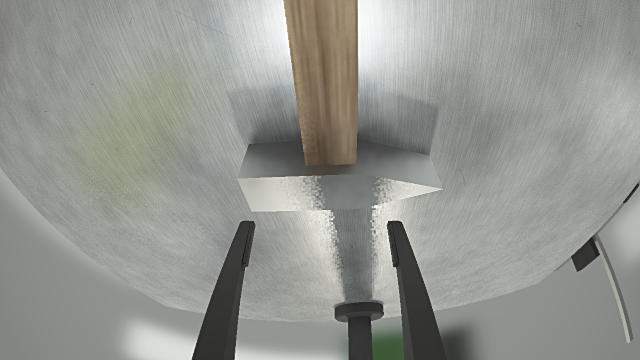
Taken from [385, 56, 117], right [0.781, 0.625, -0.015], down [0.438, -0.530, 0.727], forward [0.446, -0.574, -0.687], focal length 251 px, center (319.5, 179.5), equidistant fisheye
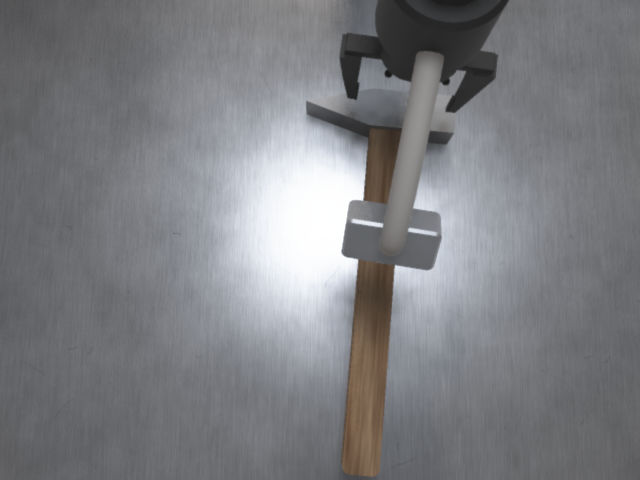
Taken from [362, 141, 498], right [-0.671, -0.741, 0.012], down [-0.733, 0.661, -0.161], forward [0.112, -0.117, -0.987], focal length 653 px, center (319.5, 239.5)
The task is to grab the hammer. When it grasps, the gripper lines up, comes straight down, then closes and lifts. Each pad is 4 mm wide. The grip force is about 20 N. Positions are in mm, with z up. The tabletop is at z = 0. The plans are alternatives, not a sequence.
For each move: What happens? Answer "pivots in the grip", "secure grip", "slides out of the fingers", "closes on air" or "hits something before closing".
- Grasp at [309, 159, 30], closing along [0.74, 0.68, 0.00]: closes on air
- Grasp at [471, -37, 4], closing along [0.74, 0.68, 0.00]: closes on air
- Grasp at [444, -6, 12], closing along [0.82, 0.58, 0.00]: secure grip
